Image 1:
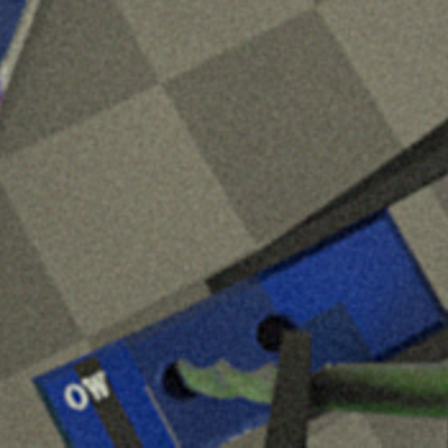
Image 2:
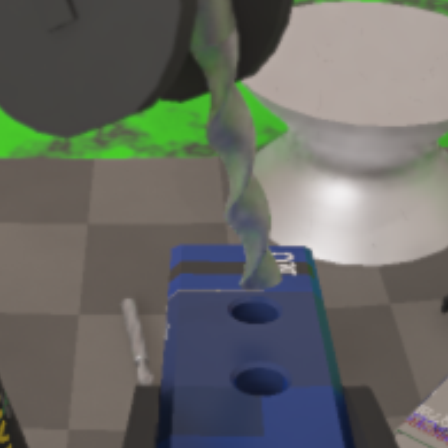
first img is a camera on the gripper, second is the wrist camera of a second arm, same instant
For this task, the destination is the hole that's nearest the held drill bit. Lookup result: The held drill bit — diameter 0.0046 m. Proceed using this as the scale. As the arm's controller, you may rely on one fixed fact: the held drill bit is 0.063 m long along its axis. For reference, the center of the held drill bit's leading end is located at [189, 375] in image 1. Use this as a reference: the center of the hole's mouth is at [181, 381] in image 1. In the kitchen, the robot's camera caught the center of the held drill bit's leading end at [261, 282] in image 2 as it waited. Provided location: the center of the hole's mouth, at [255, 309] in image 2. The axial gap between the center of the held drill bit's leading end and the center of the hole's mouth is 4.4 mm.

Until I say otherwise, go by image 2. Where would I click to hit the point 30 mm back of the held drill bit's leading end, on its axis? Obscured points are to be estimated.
[217, 73]

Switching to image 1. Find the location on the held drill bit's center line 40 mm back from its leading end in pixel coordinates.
[373, 388]

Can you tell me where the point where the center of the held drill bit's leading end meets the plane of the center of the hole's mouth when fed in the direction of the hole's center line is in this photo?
[190, 373]

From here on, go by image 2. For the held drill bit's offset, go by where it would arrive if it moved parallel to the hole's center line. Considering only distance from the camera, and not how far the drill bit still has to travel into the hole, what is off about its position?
It is too close to the camera

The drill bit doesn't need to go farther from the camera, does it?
Yes, it does.

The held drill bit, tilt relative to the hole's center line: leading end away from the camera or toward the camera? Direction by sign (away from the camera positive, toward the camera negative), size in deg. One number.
23

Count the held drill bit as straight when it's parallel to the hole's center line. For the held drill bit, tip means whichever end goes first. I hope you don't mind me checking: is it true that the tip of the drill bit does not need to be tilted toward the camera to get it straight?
No

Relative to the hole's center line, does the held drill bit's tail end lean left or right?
left

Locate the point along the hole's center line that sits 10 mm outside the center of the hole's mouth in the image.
[259, 230]

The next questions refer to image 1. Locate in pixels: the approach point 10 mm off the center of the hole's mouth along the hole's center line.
[178, 385]

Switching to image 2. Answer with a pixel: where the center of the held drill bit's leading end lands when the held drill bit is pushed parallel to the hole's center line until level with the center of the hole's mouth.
[259, 316]

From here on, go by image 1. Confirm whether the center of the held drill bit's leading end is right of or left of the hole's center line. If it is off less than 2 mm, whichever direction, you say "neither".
neither

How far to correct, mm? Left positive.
1.1 mm

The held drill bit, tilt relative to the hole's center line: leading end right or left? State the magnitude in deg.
left, 25 degrees
